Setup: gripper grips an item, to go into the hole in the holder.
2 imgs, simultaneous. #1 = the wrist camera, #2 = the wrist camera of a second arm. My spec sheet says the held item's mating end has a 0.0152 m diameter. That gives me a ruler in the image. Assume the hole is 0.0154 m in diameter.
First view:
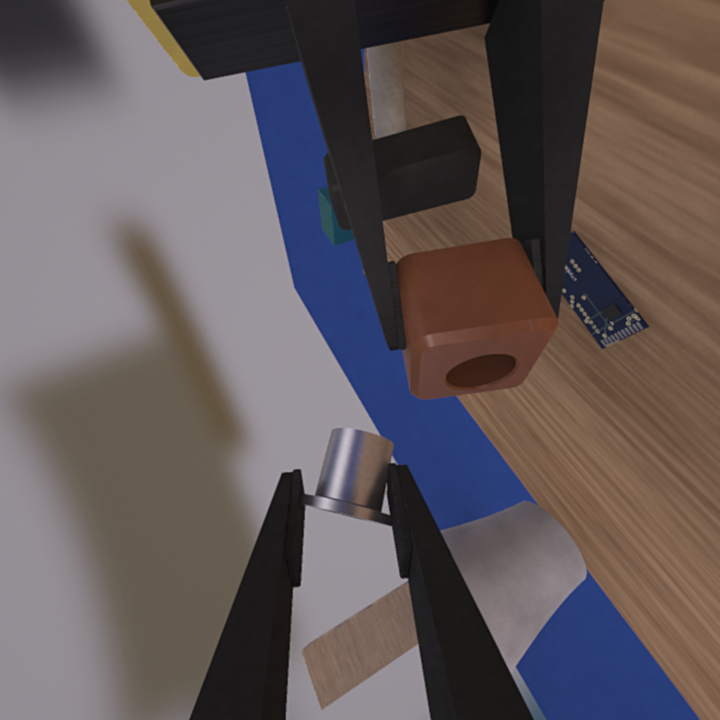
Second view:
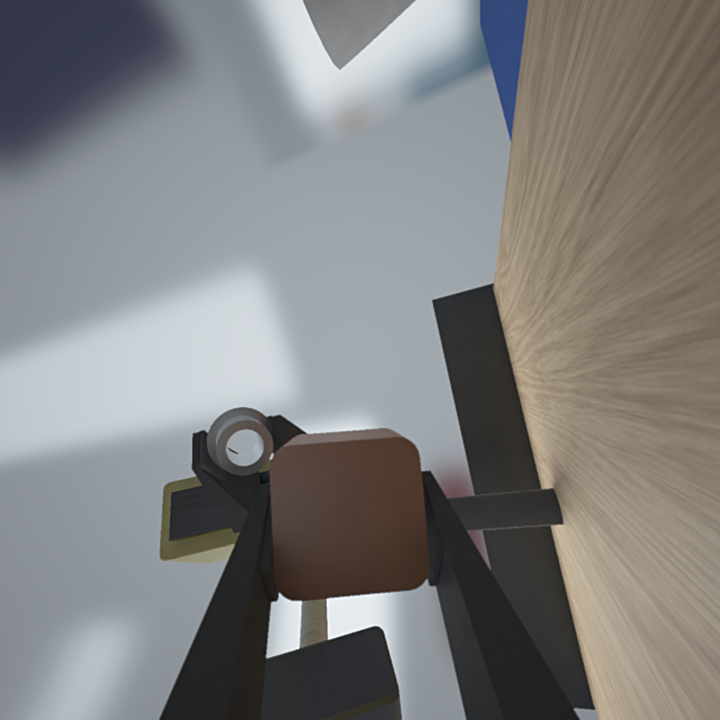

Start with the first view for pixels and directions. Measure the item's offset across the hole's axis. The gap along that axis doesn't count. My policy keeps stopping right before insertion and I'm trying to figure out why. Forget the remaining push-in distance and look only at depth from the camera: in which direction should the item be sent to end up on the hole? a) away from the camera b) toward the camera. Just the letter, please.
b
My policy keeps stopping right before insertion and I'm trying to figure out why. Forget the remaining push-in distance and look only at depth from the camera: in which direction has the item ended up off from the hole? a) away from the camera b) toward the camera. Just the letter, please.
a
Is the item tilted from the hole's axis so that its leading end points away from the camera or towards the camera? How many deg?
Towards, 2°
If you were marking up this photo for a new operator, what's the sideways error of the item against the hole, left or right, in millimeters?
Left, 29.5 mm
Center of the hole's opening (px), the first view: (481, 373)
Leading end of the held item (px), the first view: (362, 438)
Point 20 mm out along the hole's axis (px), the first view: (508, 462)
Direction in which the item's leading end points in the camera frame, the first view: [0.22, -0.89, 0.40]
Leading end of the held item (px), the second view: (245, 447)
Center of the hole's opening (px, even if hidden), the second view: (351, 477)
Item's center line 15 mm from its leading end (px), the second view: (241, 439)
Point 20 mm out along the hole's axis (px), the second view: (349, 463)
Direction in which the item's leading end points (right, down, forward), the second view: [0.36, -0.05, -0.93]
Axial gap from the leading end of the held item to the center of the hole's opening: 8.4 mm
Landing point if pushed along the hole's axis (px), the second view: (236, 452)
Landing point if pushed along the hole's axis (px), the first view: (359, 406)
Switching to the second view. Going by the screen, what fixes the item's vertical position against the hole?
Bring it lower
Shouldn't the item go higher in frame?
No
